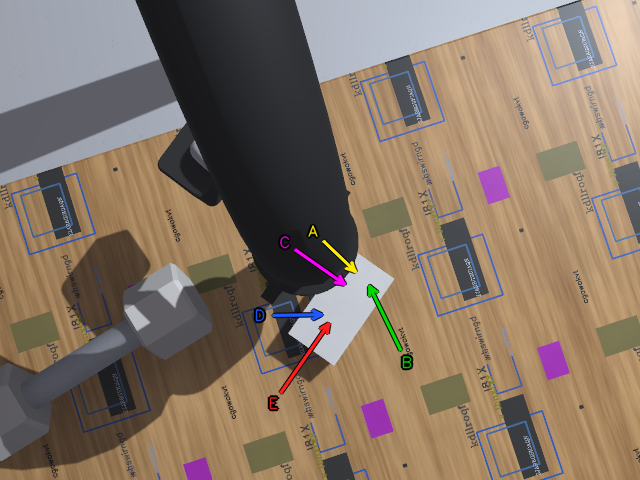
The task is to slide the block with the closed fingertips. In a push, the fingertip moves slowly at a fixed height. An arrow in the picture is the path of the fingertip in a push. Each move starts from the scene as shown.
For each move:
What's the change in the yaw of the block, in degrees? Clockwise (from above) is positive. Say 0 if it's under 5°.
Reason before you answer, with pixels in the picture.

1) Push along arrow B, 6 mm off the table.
Center of mass: [340, 305]
Path: [400, 349] to [369, 286]
Looking along the push, its line passes 28 mm right of the center of mass.
Pushing on the right turns it counterclockwise.
Answer: -28

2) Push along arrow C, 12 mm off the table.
Center of mass: [340, 305]
Path: [295, 250] to [344, 283]
Looking along the push, its line passes 15 mm left of the center of mass.
Pushing on the left turns it clockwise.
Answer: 23

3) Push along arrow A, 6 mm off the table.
Center of mass: [340, 305]
Path: [323, 241] to [354, 271]
Looking along the push, its line passes 28 mm left of the center of mass.
Pushing on the left turns it clockwise.
Answer: 27
